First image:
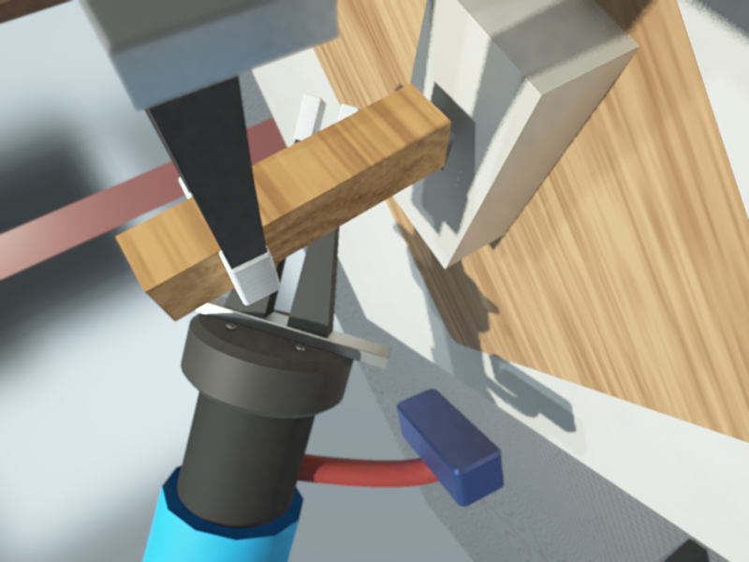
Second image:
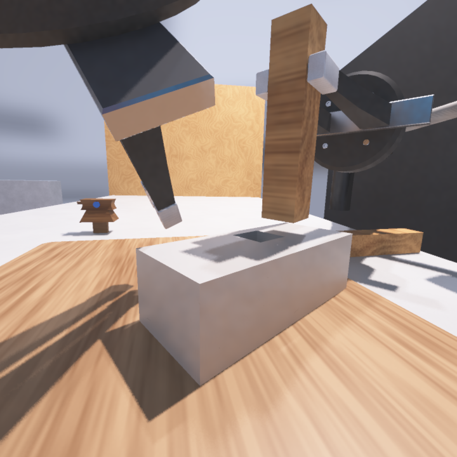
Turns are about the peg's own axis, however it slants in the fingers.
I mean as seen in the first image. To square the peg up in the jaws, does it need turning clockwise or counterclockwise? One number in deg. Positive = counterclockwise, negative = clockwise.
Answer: 0.1
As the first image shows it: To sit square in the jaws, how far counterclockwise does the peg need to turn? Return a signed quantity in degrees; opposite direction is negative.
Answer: 0.1
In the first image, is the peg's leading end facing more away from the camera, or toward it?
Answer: away
